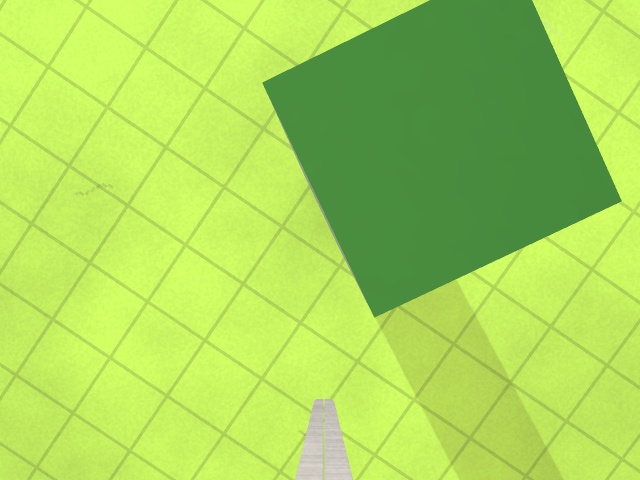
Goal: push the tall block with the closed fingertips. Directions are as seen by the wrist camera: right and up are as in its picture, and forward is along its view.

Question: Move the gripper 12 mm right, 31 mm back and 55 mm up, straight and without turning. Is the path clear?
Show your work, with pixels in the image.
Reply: Path of the gripper's tip: (324, 407) to (407, 115)
Height above the table: 16 mm to 44 mm
After 37 mm, a finger hits the tall block at (353, 258).
Answer: No

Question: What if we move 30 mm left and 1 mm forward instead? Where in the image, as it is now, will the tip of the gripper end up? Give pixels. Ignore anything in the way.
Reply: (189, 405)

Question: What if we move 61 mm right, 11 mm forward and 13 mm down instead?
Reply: (573, 446)
